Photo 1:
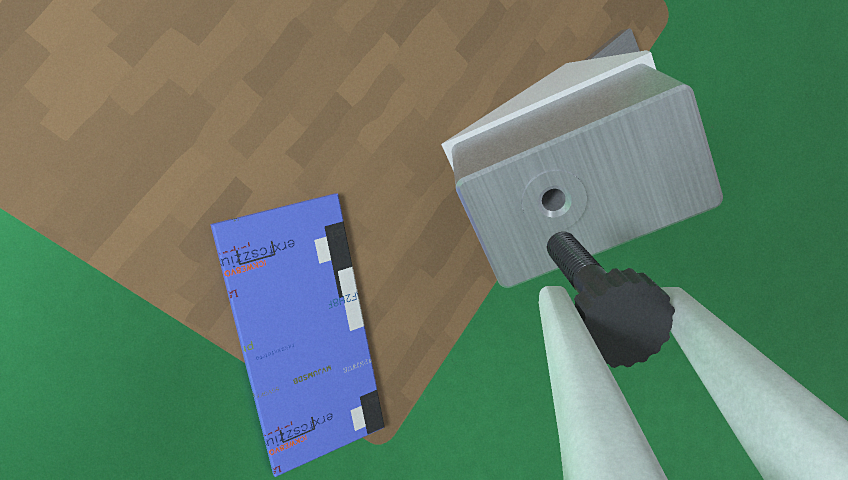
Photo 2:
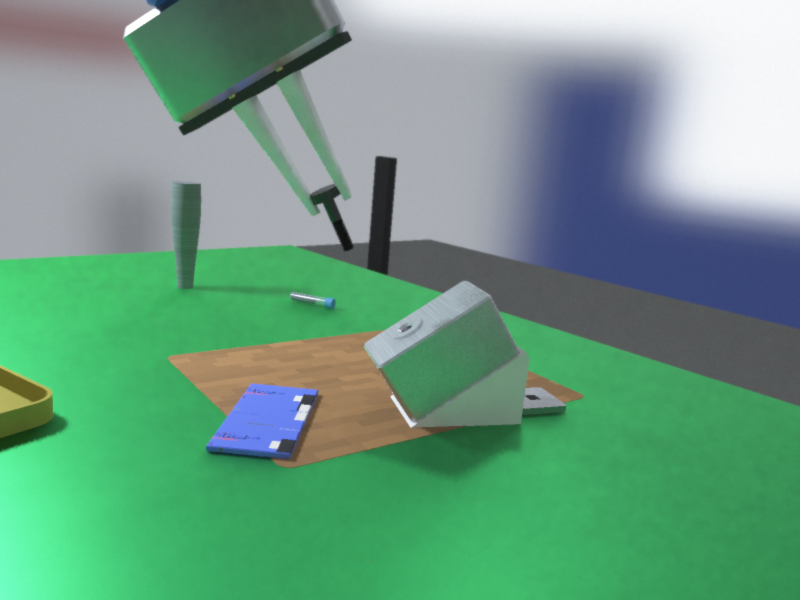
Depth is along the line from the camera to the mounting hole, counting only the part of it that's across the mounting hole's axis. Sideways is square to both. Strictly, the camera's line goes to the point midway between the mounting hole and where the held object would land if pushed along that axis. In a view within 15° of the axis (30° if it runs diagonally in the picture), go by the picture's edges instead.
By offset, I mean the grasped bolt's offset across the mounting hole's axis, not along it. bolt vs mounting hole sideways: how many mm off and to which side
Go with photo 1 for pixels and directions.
3.9 mm, left

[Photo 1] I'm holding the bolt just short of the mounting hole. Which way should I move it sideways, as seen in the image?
Right.

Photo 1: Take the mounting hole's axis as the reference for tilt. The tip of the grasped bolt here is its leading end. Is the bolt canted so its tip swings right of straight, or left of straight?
Left

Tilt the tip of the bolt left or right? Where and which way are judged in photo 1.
Right

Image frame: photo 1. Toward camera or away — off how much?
14.9 mm toward the camera.

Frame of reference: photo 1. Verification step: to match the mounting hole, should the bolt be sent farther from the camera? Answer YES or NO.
YES
